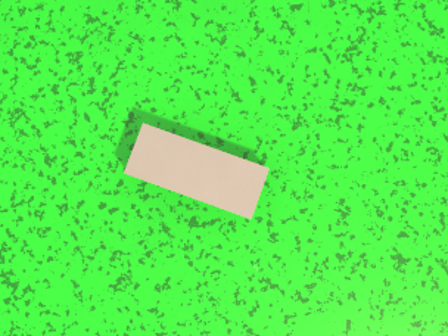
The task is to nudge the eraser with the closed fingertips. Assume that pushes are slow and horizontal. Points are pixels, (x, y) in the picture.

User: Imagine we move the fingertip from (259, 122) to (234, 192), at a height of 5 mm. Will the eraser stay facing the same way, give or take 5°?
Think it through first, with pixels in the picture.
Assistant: In the picture, it goes mostly down.
The center of mass is at (197, 172).
The push's line passes right of the center of mass.
Pushing down, right of the center of mass, turns it clockwise.
Answer: No
